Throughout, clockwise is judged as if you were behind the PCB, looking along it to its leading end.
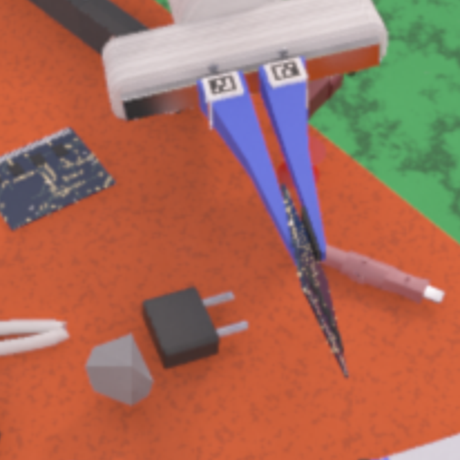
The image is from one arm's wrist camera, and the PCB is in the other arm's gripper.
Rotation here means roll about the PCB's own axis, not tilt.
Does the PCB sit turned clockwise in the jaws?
Yes
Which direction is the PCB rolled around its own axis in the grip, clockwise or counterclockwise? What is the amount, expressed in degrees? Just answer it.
15 degrees clockwise
